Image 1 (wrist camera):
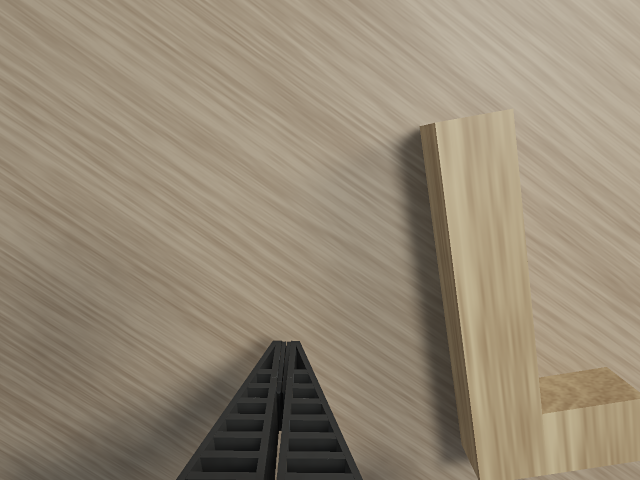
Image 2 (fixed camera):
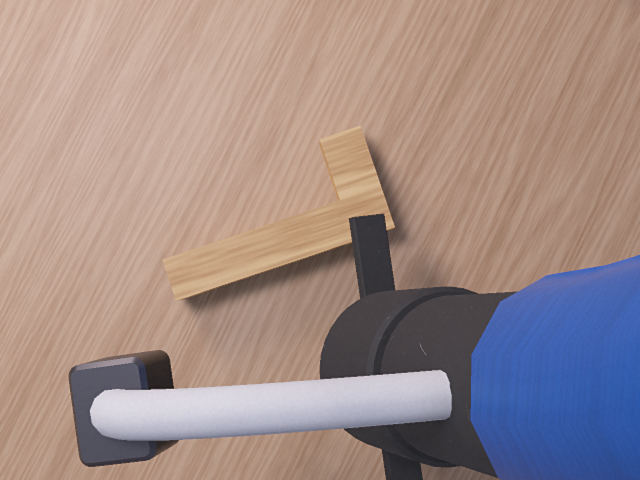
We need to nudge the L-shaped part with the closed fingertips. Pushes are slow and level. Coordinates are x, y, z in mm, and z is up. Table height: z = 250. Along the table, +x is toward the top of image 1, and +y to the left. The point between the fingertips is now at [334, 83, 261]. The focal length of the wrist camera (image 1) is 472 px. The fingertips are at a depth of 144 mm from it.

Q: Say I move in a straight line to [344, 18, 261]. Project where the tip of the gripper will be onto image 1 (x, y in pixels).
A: [503, 328]

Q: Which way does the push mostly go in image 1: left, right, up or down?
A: right

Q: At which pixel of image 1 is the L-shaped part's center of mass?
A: [505, 327]

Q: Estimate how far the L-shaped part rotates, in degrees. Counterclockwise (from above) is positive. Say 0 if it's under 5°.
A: 0
